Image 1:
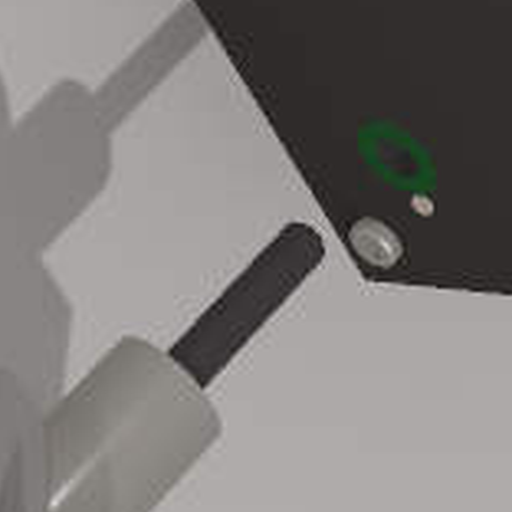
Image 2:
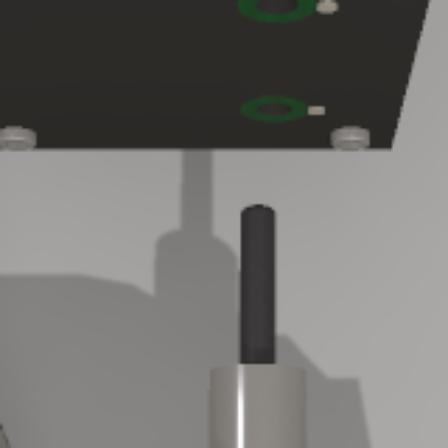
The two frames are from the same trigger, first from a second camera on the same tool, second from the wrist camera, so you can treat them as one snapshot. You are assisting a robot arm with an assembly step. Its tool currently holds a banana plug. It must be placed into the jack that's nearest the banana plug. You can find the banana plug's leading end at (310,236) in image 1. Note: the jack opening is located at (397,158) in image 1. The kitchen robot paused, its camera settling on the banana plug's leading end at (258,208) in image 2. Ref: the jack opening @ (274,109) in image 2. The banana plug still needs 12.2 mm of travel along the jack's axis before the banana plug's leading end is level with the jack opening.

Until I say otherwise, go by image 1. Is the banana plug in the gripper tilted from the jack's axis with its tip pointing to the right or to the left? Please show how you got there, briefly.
Tip at (310,236)
30 mm back along its center line: (64,499)
If it were straight, that would be at (77,504)
The difference has a component of 13.2 px to the left
At about 13.83 px/mm, that's 13.2 / 13.83 = 1.0 mm
Its back end leans asin(1.0 / 30) = 2° that way, so its tip points to the right
Final answer: Right

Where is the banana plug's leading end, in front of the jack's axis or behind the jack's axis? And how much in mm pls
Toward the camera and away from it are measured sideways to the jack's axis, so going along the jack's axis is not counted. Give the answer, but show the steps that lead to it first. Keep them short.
Image 1: tip at (310,236), jack at (397,158)
Image 2: tip at (258,208), jack at (274,109)
Let g be the gap along the axis, d the offset away from image 1's camera, and s the offset to the right in image 1
s ≈ -1.2 mm
In image 1 it looks 9.5 mm out along the axis: 0.84 g + 0.54 d = 9.5
In image 2 it looks -1.9 mm across the axis (right is positive): 0.53 d + 0.85 s = -1.9
Solving: g = 12.4 mm, d = -1.7 mm
Final answer: 1.7 mm in front

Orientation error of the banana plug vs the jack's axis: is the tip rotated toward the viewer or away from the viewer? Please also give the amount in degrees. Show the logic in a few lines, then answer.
Tip at (310,236)
30 mm back along its center line: (64,499)
If it were straight, that would be at (77,504)
The difference has a component of 6.1 px away from the viewer
At about 4.53 px/mm, that's 6.1 / 4.53 = 1.3 mm
Its back end leans asin(1.3 / 30) = 2° that way, so its tip points toward the viewer
Final answer: 2° toward

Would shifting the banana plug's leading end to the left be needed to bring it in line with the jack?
No
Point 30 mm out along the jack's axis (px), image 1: (185,405)
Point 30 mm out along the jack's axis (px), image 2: (275,368)
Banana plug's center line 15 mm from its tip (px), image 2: (257,342)
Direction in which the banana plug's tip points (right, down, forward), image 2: [0.00, -0.93, 0.37]
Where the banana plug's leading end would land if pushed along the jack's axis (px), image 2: (258,107)
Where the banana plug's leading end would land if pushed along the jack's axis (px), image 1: (392,141)

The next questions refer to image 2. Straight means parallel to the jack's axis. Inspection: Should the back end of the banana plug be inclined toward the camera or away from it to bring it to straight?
The back end should be inclined 3° toward the camera.

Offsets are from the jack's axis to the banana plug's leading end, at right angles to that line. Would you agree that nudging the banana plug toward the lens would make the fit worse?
Yes
